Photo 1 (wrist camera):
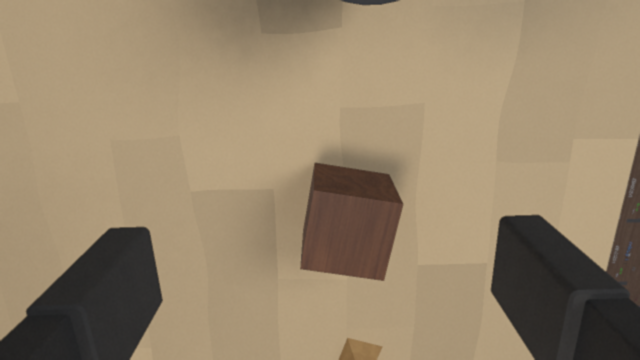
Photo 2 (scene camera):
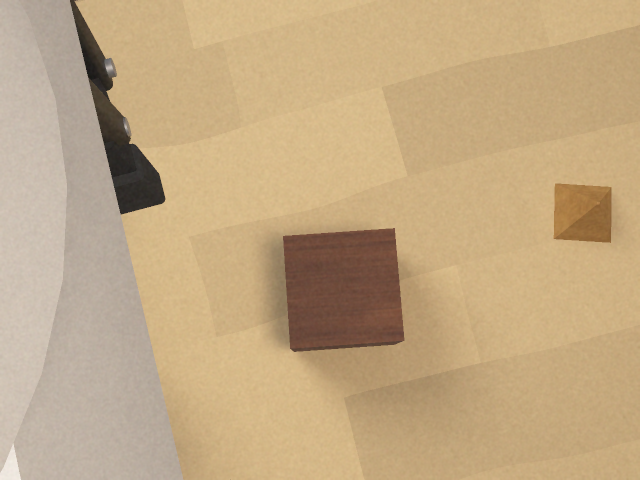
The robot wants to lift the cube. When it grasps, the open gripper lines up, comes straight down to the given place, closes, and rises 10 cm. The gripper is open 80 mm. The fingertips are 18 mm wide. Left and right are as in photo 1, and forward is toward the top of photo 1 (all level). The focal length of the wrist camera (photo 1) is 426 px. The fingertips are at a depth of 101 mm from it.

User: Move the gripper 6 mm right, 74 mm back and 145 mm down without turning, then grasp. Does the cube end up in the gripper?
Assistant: Yes

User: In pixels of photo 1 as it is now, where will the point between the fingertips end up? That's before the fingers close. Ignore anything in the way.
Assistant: (330, 243)

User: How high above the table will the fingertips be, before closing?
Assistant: 28 mm

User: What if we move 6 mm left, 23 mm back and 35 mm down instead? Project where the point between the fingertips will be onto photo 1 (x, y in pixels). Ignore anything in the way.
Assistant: (304, 267)

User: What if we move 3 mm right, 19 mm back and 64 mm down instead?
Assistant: (329, 217)

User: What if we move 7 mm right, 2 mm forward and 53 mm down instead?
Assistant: (341, 177)

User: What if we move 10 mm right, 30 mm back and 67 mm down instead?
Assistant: (347, 240)

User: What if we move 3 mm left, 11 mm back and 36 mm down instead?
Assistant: (315, 233)

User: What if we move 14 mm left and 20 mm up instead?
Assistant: (254, 315)
